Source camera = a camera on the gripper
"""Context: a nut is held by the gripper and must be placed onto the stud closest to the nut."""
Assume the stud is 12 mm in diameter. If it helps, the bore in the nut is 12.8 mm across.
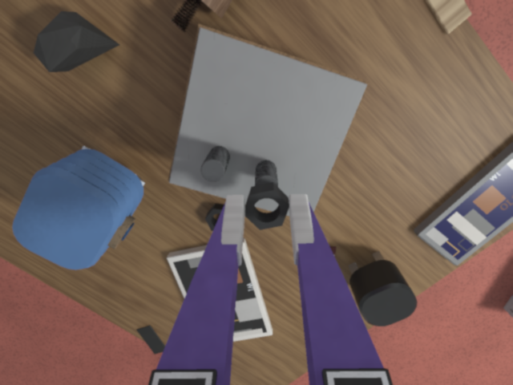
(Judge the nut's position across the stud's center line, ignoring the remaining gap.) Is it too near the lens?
No
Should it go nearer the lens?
Yes
